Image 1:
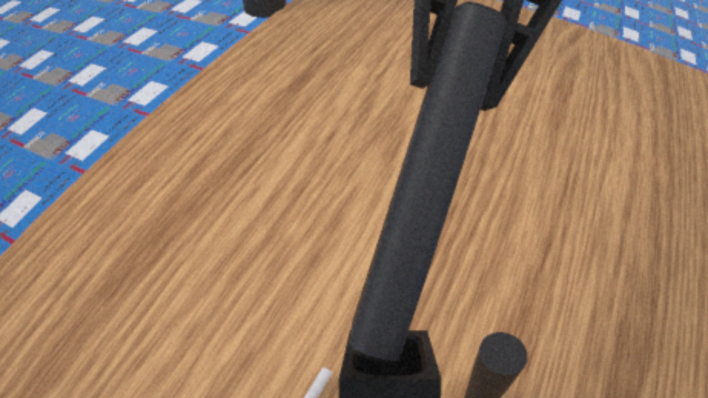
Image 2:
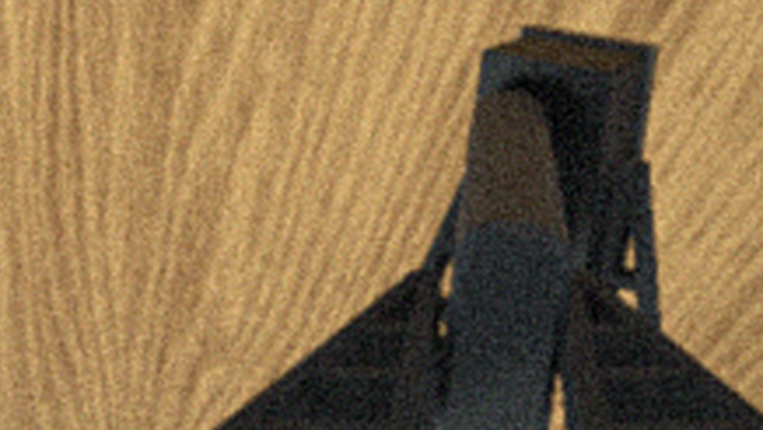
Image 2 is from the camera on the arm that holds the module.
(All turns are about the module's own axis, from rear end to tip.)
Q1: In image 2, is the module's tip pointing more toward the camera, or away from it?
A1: Away
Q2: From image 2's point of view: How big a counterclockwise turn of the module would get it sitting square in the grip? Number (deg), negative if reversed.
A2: 6
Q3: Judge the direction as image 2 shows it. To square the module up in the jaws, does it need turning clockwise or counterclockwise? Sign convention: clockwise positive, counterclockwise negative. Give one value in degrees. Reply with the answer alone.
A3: -6
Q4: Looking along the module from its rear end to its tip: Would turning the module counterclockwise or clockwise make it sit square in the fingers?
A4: Counterclockwise
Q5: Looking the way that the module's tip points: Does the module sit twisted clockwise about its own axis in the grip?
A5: Yes
